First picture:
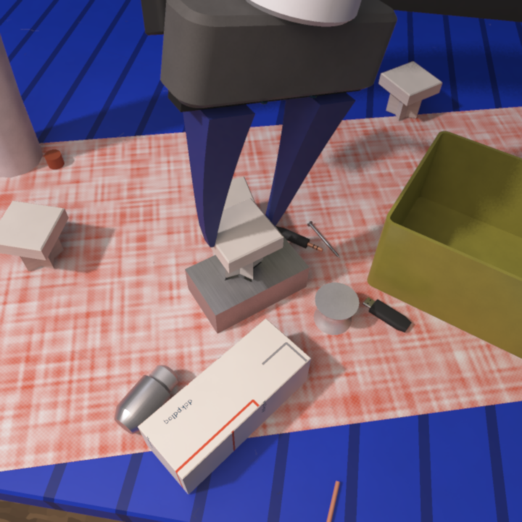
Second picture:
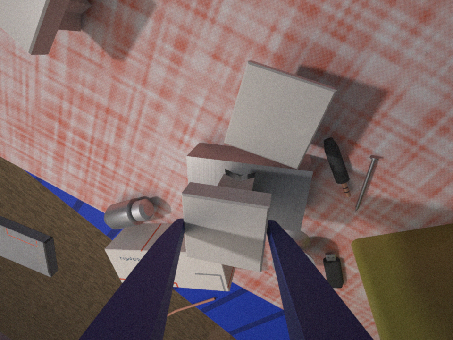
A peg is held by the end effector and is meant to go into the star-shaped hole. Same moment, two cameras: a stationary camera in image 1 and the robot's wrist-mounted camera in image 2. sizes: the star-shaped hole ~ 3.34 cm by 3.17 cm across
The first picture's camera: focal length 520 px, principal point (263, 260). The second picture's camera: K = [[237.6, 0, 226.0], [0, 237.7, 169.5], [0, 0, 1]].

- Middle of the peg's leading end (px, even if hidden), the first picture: (241, 264)
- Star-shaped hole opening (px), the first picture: (240, 266)
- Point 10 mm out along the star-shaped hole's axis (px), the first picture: (239, 258)
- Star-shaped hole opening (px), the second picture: (239, 188)
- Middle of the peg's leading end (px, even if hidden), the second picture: (238, 192)
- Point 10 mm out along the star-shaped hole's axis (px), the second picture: (236, 196)
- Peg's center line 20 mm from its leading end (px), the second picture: (232, 210)
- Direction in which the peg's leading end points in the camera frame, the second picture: [0.23, -0.44, 0.87]
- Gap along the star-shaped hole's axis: 3.4 mm
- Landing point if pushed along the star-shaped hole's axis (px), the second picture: (239, 190)
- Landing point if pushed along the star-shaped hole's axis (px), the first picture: (241, 267)
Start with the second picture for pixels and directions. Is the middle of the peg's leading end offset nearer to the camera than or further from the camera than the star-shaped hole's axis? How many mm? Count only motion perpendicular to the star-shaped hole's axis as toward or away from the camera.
1.1 mm further
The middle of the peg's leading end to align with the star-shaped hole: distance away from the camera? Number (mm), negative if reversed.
-1.1
